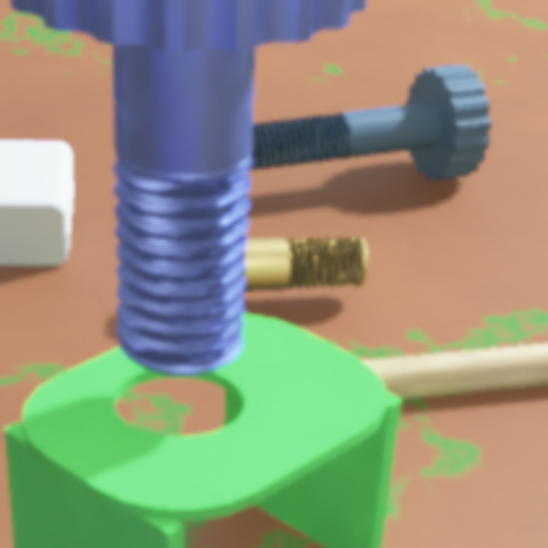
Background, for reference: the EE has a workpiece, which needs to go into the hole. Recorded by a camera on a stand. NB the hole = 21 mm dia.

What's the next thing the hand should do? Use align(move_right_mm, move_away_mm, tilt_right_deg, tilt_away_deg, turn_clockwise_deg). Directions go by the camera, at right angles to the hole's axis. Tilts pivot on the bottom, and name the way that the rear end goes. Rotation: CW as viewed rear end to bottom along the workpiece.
align(0.0, -0.1, 0, 0, 0)

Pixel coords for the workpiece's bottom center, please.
(180, 345)

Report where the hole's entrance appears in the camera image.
(179, 400)

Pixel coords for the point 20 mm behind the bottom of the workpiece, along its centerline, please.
(181, 225)

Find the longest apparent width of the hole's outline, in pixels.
131

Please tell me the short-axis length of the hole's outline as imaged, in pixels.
70

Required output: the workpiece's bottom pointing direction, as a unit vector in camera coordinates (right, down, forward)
[-0.05, 0.76, 0.65]

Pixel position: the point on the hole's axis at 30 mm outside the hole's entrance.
(182, 224)

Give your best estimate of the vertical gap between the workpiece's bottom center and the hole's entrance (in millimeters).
9.8

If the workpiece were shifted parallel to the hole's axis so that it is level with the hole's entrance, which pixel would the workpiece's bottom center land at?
(179, 400)

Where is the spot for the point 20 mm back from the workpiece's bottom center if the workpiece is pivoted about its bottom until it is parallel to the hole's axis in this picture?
(182, 225)
